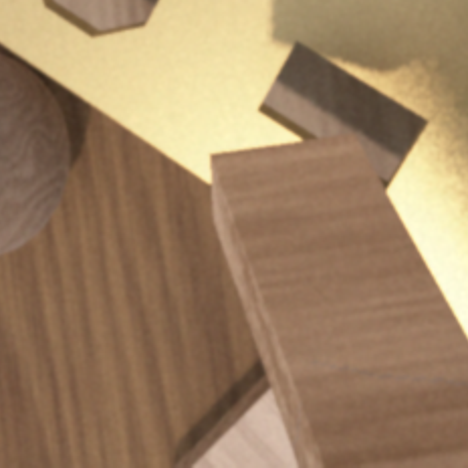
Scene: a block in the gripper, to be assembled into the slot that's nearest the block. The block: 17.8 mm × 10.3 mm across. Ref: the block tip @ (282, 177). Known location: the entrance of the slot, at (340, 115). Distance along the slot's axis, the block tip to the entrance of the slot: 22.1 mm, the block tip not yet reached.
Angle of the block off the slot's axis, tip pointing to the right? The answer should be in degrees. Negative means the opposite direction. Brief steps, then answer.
Tip at (282, 177)
30 mm back along its center line: (377, 390)
If it were straight, that would be at (233, 295)
The difference has a component of 172.9 px to the right
At about 11.27 px/mm, that's 172.9 / 11.27 = 15.3 mm
Its tail end leans asin(15.3 / 30) = 31° that way, so its tip points to the left
So: -31
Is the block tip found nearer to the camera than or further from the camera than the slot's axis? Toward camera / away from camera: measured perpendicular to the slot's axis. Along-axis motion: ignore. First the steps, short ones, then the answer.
Tip at (282, 177), slot at (340, 115)
Gap along the axis ≈ 22.1 mm
Pushed straight in, it lands at (308, 116)
Its miss has a component of 14.5 px further from the camera
Scale that way ≈ 6.77 px/mm
Offset = 14.5 / 6.77 = 2.1 mm
So: further
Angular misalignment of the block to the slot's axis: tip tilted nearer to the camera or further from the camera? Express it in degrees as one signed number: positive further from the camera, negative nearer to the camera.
-9
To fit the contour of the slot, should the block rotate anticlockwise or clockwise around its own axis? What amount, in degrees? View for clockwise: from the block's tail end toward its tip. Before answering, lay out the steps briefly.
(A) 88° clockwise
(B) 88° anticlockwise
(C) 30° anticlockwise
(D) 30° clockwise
Across its tip, its midline runs from (211, 187) to (354, 167)
Matched to the slot, that would run from (219, 156) to (344, 198)
So it's rolled about 30° anticlockwise
So: D
